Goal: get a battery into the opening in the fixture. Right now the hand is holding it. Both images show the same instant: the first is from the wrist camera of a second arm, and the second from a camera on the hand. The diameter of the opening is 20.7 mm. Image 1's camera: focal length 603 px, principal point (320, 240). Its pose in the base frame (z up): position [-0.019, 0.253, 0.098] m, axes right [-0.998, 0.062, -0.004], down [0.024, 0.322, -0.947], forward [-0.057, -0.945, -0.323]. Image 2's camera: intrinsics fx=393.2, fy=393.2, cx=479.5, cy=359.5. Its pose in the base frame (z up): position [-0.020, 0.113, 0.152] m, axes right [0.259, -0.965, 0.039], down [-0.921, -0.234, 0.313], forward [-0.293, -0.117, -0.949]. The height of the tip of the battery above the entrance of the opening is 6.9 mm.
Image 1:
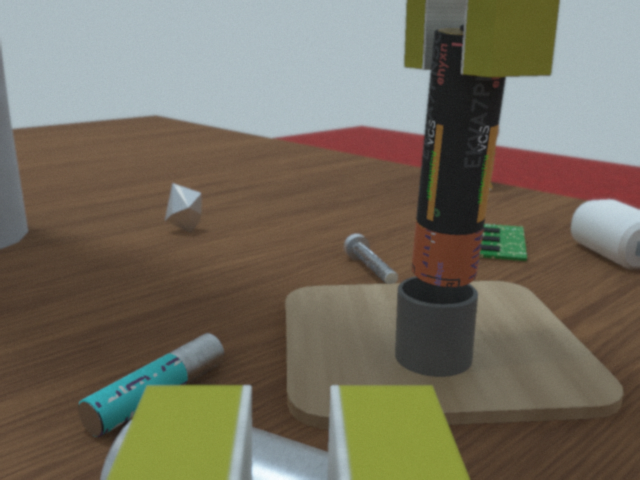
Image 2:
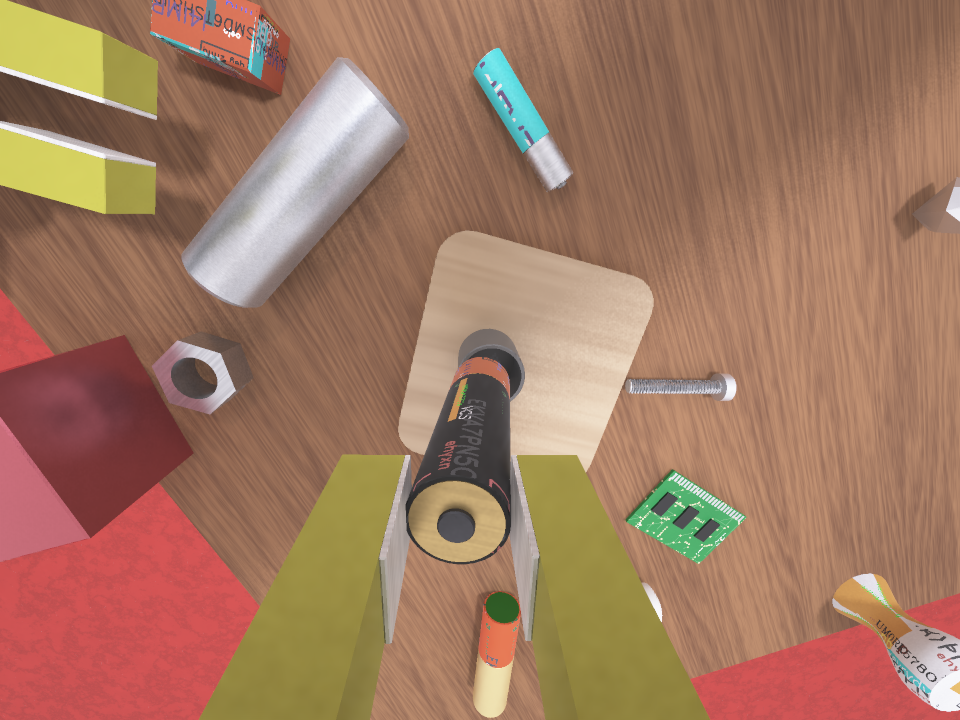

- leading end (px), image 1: (443, 272)
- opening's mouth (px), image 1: (437, 289)
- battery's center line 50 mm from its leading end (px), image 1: (465, 94)
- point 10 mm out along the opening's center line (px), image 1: (439, 257)
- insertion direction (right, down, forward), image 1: [0.00, 0.95, 0.32]
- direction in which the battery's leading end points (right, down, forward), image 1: [-0.02, 0.91, 0.42]
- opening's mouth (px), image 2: (491, 377)
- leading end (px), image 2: (481, 383)
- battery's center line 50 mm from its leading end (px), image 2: (465, 471)
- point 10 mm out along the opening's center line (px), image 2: (493, 388)
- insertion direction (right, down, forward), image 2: [-0.04, -0.31, 0.95]
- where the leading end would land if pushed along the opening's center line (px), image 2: (480, 375)
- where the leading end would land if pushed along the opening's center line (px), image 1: (442, 294)

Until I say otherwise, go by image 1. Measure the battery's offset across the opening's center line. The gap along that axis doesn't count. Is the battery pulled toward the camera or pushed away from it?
pulled

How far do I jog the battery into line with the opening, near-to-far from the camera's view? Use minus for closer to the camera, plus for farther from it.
+3.4 mm

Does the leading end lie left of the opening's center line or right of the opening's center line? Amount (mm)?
right, 1.4 mm

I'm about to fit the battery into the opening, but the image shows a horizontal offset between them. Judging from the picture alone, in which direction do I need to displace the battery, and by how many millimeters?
Left, 1.4 mm.

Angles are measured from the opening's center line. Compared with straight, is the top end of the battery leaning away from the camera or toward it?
Toward

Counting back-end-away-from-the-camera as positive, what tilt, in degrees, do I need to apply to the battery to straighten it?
6 degrees

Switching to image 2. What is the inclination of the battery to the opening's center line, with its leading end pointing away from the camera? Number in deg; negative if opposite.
1
